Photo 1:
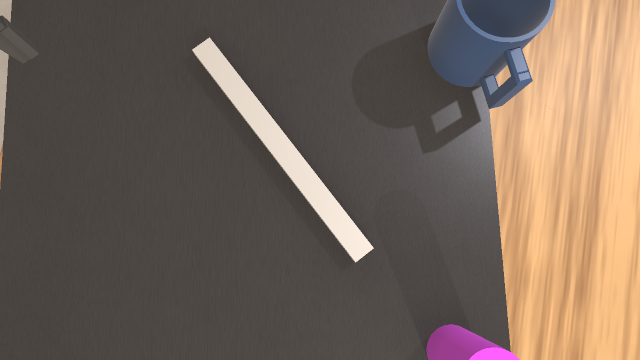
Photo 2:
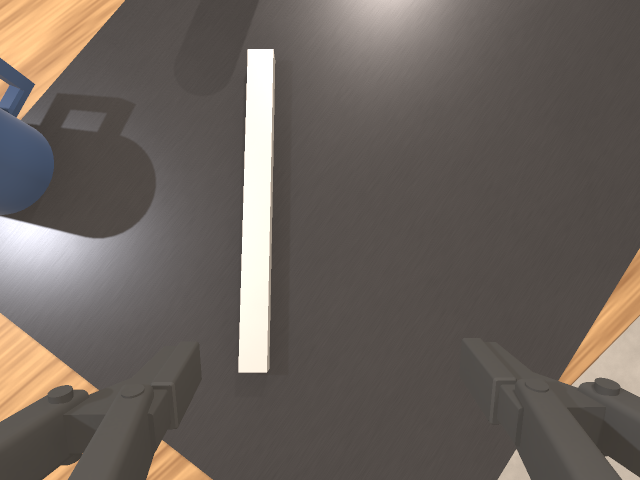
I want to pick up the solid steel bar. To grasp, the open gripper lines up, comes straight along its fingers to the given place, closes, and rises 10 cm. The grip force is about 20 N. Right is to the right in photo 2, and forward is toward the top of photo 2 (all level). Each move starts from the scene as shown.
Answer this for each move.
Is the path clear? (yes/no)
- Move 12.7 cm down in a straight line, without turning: yes
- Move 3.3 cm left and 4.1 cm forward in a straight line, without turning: yes
